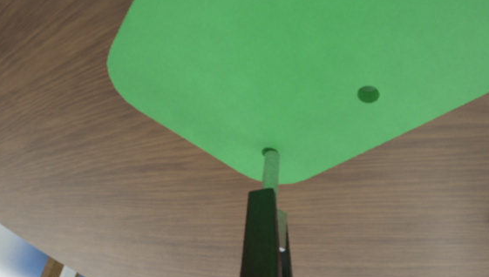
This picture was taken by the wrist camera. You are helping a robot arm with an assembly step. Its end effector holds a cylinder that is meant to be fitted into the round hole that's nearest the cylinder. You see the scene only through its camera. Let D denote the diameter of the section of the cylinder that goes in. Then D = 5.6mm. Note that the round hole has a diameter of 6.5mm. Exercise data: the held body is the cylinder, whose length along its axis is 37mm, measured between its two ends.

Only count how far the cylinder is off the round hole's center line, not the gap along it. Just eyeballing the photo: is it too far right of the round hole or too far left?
It's too far right.
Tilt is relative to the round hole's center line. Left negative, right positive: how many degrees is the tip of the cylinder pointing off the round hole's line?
-6°
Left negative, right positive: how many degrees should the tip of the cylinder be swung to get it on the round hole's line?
6°
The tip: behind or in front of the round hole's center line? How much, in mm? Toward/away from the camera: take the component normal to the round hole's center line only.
1.0 mm in front
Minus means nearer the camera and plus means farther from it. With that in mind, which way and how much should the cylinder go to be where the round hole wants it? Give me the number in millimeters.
+1.0 mm
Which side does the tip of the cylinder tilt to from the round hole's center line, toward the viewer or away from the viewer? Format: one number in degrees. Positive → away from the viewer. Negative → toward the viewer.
3
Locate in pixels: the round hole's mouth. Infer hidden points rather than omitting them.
[270, 153]
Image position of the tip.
[272, 154]
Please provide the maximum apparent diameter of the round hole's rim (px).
18
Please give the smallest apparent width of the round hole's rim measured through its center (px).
11
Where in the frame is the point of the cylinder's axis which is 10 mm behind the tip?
[270, 177]
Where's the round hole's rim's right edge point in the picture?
[278, 155]
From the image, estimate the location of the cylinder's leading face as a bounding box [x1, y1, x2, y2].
[266, 150, 278, 158]
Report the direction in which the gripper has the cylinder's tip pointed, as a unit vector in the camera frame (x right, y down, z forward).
[0.11, -0.83, 0.54]
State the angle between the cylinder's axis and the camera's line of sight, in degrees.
50
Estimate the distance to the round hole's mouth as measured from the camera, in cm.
12.0 cm
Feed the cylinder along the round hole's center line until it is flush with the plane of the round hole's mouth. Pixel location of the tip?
[273, 152]
